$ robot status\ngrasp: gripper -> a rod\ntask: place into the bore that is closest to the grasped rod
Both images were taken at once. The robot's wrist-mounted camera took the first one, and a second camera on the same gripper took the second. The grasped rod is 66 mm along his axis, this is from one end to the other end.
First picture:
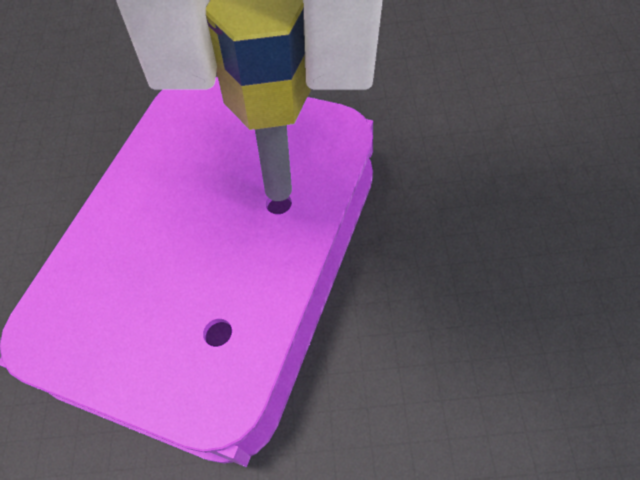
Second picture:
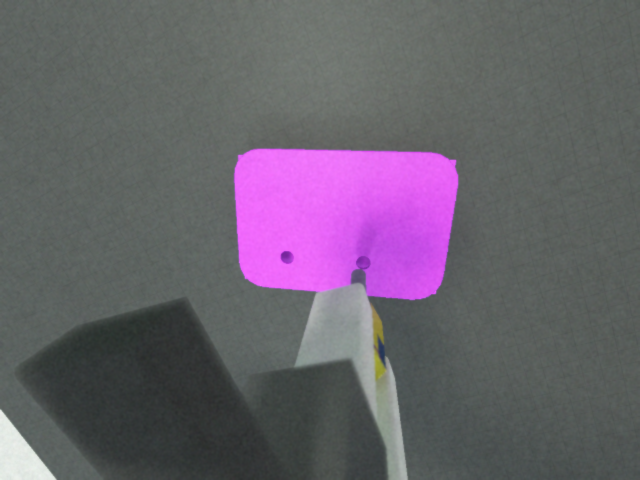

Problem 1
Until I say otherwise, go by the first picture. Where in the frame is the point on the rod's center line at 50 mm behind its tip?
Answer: [262, 64]
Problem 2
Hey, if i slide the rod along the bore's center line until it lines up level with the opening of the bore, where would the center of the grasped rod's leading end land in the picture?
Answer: [284, 211]
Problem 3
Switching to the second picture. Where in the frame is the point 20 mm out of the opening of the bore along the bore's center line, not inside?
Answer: [363, 276]
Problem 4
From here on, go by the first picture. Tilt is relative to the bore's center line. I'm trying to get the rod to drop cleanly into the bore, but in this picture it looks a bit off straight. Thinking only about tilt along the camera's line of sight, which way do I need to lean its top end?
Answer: Away from the camera
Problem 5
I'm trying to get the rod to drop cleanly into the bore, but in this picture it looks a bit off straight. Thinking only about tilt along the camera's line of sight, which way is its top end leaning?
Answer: Toward the camera
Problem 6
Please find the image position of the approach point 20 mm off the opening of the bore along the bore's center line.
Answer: [268, 165]
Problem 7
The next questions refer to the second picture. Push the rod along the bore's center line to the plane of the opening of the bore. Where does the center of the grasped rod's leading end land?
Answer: [358, 267]
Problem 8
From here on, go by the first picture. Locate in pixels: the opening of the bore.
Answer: [278, 203]
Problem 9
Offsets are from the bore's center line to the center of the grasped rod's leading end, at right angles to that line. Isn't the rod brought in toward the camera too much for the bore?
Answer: Yes
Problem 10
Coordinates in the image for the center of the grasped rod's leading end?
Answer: [278, 190]
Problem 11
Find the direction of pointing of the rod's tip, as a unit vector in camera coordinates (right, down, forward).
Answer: [0.00, 0.47, 0.89]
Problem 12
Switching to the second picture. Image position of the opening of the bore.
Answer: [363, 262]
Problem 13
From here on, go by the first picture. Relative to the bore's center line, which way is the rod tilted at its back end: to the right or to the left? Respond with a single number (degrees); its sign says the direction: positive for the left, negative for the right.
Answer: -4
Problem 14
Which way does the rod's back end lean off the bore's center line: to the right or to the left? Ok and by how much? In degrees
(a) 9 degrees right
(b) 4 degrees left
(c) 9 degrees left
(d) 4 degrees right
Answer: d
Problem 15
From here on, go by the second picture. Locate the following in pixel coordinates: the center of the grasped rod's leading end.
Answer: [358, 274]
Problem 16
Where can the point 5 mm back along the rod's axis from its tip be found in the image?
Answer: [358, 279]
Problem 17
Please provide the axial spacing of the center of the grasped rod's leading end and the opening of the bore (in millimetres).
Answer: 12 mm
